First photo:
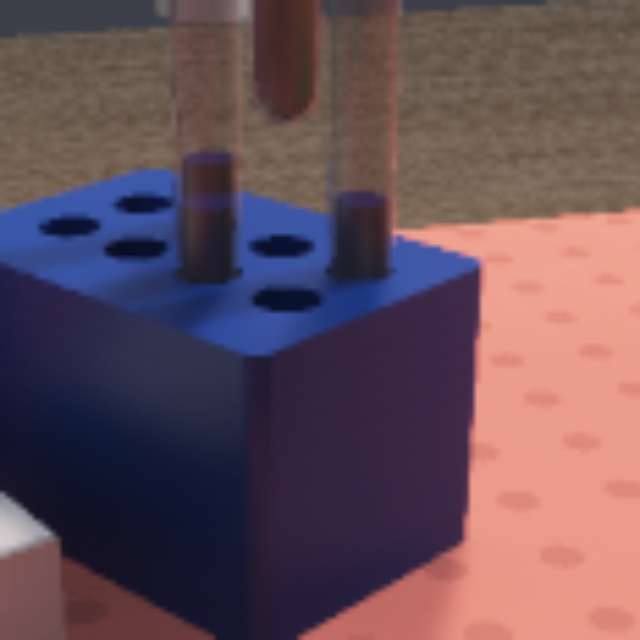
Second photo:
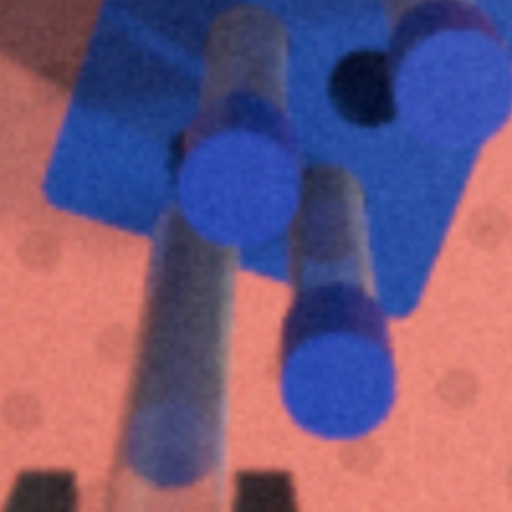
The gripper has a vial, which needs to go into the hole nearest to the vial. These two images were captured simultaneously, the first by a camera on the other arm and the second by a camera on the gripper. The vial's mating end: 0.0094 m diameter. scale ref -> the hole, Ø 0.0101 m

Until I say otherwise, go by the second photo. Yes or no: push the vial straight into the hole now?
Yes. It's lined up and straight, so push it straight in.
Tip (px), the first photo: (285, 124)
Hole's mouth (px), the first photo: (286, 298)
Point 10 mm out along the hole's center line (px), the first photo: (287, 230)
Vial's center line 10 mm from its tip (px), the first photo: (285, 49)
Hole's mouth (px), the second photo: (205, 162)
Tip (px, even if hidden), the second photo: (197, 226)
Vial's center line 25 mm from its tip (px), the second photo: (187, 309)
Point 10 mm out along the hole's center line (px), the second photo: (202, 187)
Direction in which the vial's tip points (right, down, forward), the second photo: [0.00, -0.31, 0.95]
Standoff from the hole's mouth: 25 mm
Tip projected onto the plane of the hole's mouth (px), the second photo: (205, 160)
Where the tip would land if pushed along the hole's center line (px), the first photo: (284, 298)
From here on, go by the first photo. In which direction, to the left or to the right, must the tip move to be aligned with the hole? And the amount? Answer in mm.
0 mm
